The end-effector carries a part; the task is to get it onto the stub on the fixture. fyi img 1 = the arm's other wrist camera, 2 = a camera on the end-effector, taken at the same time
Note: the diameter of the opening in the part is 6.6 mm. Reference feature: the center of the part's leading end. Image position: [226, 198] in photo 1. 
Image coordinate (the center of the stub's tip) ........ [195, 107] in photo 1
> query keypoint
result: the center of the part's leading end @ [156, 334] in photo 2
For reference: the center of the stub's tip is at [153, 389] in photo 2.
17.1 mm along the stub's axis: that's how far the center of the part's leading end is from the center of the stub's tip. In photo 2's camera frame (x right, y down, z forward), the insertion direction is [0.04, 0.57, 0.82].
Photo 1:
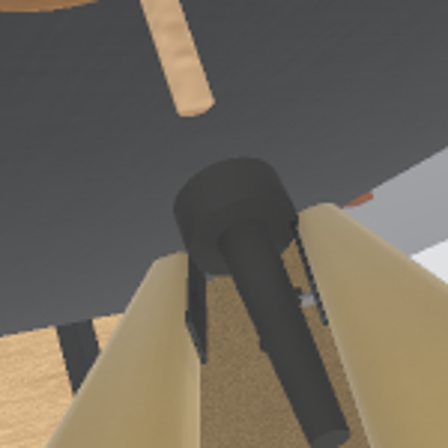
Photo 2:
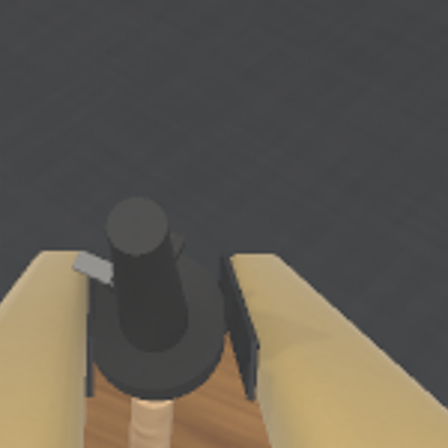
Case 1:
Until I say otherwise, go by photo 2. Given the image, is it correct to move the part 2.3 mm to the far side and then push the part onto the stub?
No. Tilt the part's back end 3.1 deg right and 21.7 deg to the far side, pivoting on its leading end. Then make that move, and slide it straight on.
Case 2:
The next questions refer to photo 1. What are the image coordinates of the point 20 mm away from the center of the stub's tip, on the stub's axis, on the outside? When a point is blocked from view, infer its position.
[234, 219]
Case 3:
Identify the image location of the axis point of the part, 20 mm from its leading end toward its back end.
[269, 298]
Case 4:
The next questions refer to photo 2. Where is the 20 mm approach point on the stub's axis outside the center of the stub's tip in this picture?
[158, 306]
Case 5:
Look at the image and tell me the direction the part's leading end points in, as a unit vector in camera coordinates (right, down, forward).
[0.13, 0.23, 0.97]
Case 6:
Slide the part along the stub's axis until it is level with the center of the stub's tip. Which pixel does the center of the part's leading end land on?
[152, 403]
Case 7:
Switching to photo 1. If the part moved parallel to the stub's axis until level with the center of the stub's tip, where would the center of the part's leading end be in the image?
[193, 101]
